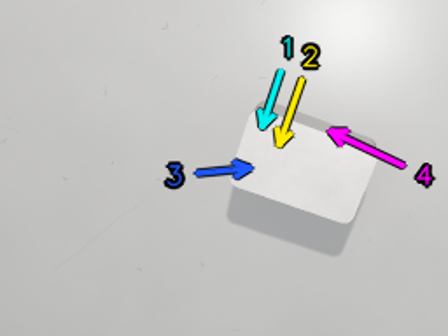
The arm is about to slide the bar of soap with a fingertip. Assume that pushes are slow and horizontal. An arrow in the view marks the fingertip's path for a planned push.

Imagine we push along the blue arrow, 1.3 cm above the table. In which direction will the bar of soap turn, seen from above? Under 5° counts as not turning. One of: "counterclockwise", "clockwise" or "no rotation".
no rotation

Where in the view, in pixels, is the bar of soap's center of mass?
(305, 162)

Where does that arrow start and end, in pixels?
From (197, 173) to (249, 168)
